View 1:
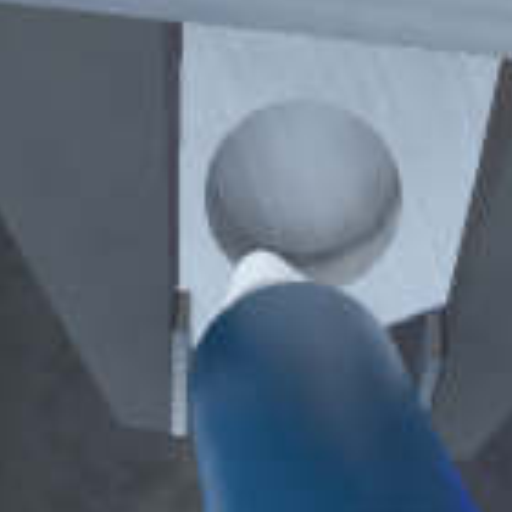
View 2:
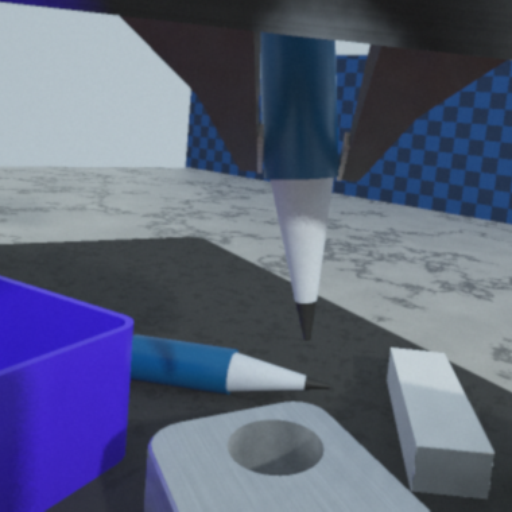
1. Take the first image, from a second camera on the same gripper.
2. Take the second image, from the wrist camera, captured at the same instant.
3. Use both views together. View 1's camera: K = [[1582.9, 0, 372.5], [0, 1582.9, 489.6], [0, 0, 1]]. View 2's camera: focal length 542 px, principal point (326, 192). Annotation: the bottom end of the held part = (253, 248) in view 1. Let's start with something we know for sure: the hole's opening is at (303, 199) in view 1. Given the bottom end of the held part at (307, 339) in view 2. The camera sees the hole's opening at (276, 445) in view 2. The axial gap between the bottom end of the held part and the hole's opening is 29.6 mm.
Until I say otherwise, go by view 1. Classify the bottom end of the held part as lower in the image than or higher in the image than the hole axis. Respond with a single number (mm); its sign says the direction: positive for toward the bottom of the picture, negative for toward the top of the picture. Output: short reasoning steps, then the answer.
Leading end at (253, 248), hole at (303, 199)
Gap along the axis ≈ 29.6 mm
Pushed straight in, it lands at (262, 187)
Its miss has a component of 11.8 px toward the top of the picture
Scale that way ≈ 7.81 px/mm
Offset = 11.8 / 7.81 = 1.5 mm
So: -1.5

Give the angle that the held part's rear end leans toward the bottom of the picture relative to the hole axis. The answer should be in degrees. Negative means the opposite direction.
1

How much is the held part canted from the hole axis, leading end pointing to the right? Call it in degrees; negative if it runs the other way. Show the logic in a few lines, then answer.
Leading end at (253, 248)
50 mm back along its center line: (306, 421)
If it were straight, that would be at (228, 410)
The difference has a component of 77.5 px to the right
At about 12.36 px/mm, that's 77.5 / 12.36 = 6.3 mm
Its rear end leans asin(6.3 / 50) = 7° that way, so its leading end points to the left
So: -7
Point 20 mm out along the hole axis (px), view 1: (301, 239)
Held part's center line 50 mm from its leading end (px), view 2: (300, 142)
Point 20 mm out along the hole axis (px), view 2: (282, 372)
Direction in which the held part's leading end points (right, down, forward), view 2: [0.03, 0.99, 0.11]
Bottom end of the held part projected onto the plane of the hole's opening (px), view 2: (296, 448)

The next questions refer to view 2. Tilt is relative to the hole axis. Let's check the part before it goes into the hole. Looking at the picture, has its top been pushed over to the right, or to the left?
Left

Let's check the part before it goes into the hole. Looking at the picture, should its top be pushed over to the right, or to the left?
Right

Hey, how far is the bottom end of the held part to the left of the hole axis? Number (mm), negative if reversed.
-5.4
